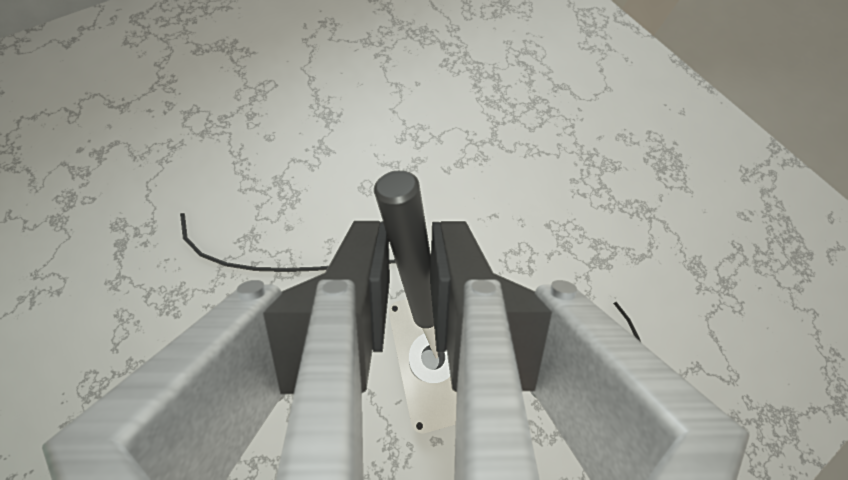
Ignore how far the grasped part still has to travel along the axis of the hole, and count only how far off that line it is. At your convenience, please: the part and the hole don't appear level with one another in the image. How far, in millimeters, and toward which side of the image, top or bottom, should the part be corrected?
Toward the top, 1.4 mm
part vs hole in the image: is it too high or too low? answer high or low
low
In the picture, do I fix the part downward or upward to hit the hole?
Fix it upward in the picture.
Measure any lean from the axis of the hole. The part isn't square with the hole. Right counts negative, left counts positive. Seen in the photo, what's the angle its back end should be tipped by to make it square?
-8°
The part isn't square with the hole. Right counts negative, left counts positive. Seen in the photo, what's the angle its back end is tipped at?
8°
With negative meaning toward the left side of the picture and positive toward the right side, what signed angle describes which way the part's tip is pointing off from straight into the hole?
+8°
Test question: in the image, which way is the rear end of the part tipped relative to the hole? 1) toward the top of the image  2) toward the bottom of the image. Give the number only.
1
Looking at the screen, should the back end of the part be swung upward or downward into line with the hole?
downward
